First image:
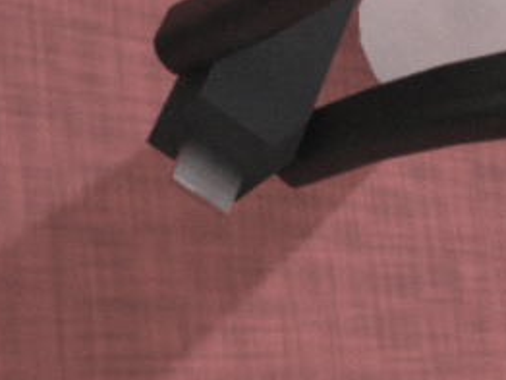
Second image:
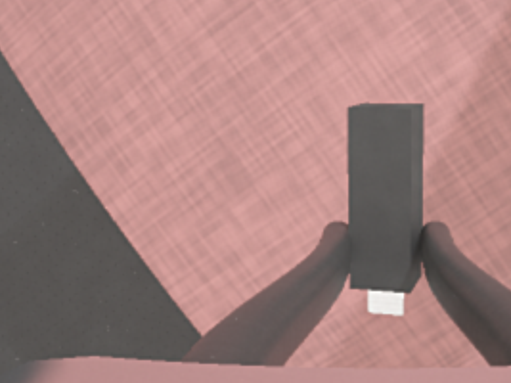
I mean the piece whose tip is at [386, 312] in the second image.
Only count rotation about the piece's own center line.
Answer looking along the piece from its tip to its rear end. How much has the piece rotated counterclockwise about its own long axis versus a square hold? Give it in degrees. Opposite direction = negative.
14

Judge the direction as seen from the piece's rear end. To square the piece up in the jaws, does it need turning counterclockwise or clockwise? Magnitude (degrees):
Counterclockwise, 14°

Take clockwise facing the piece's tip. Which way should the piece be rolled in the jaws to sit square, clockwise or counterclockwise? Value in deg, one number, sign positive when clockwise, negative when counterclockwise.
14
